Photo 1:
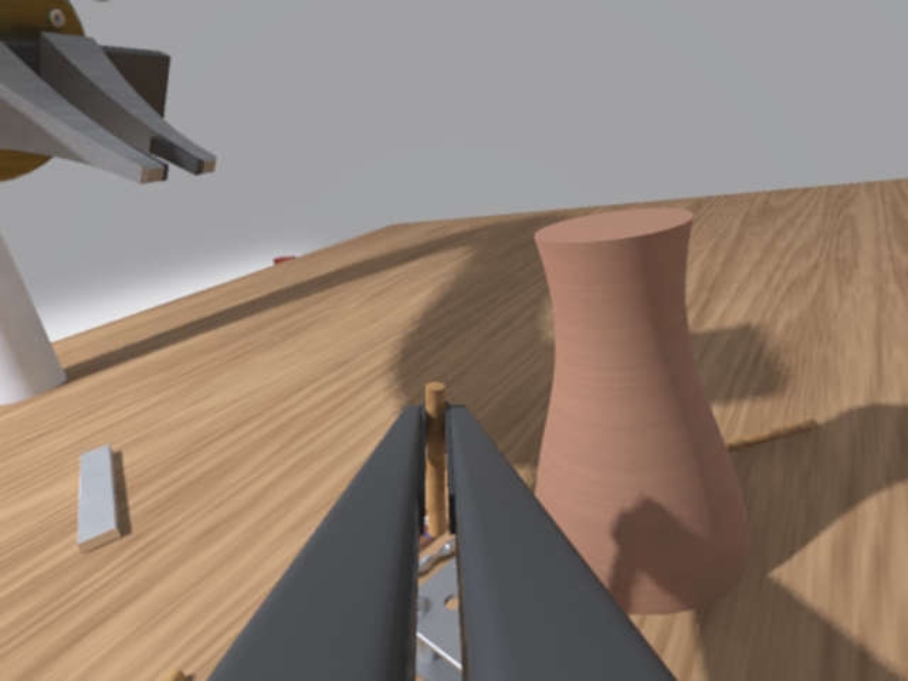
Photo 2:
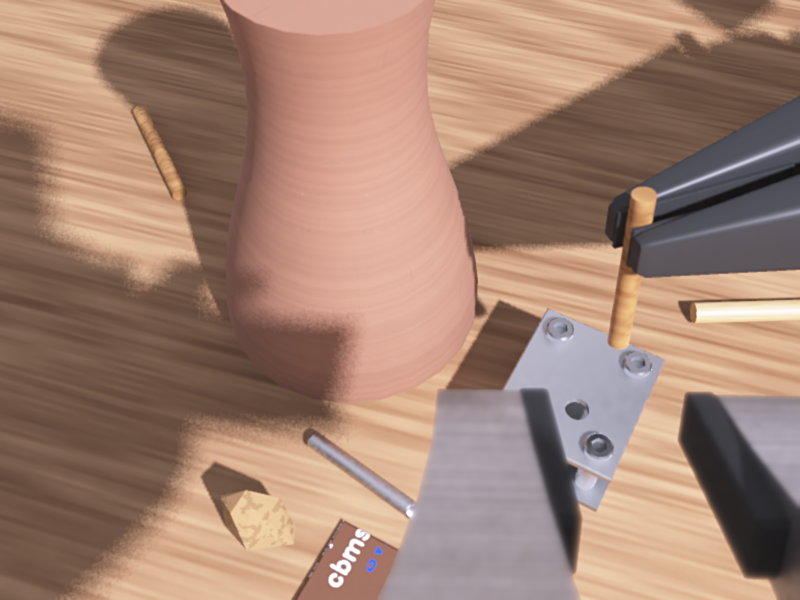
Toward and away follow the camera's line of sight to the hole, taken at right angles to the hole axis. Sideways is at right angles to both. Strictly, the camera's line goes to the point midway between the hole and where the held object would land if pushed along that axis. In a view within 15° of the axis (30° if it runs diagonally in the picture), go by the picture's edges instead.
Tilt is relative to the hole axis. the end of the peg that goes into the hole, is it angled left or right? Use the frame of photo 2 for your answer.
right
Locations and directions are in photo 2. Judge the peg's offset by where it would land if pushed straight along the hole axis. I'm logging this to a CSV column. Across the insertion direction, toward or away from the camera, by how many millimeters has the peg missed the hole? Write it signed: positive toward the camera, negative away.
-3.4
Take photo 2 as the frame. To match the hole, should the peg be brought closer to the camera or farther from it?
Closer
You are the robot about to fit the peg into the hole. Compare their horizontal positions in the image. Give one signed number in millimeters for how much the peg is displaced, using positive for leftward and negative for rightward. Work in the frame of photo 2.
-3.3 mm
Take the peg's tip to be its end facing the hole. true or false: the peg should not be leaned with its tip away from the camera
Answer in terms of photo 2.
false
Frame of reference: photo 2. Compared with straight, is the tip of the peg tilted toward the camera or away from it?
The tip is tilted 7° toward the camera.
